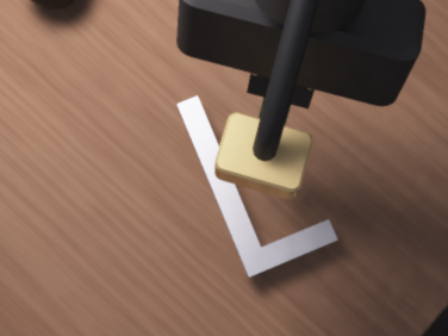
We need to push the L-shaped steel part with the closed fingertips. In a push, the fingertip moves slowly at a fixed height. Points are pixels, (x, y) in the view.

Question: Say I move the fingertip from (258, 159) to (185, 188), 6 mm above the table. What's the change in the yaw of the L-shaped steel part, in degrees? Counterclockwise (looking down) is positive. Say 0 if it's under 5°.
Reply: 33
